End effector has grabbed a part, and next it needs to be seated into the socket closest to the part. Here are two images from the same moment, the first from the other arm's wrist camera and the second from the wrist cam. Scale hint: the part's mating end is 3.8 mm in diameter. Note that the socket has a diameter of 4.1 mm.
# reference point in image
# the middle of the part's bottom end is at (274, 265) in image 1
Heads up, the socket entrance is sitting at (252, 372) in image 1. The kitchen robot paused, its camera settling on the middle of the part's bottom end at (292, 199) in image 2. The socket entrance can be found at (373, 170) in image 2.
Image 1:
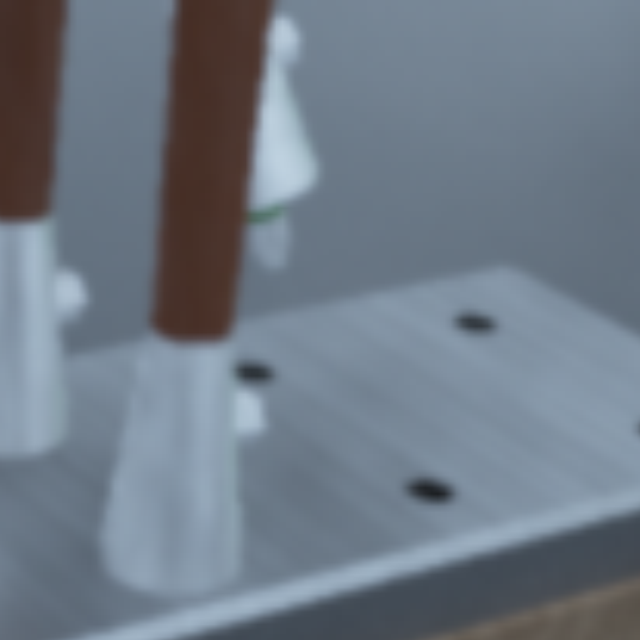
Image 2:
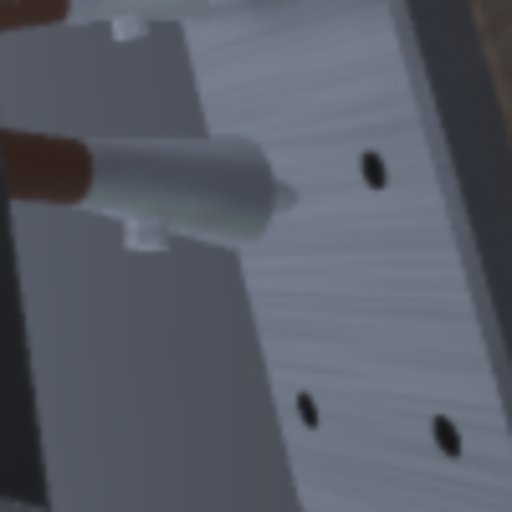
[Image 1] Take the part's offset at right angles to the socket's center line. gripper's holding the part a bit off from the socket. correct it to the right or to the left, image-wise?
to the left
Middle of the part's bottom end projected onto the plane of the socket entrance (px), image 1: (262, 369)
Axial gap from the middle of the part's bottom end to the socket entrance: 10.4 mm
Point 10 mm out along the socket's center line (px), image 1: (263, 271)
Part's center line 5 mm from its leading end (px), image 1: (262, 213)
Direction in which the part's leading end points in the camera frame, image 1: [0.26, 0.84, 0.48]
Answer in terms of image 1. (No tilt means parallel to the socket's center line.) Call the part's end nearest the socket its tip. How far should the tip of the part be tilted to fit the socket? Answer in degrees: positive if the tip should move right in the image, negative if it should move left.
-19°
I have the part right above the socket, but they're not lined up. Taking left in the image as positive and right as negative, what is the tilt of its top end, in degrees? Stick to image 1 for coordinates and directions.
19°
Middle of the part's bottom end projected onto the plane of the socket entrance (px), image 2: (377, 181)
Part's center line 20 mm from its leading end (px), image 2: (137, 179)
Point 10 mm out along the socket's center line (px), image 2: (292, 186)
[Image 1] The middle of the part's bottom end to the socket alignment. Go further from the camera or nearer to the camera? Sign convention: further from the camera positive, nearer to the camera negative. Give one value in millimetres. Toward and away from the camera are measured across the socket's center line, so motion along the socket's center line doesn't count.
-0.8
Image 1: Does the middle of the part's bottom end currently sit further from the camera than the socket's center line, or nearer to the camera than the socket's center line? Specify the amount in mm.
0.8 mm further
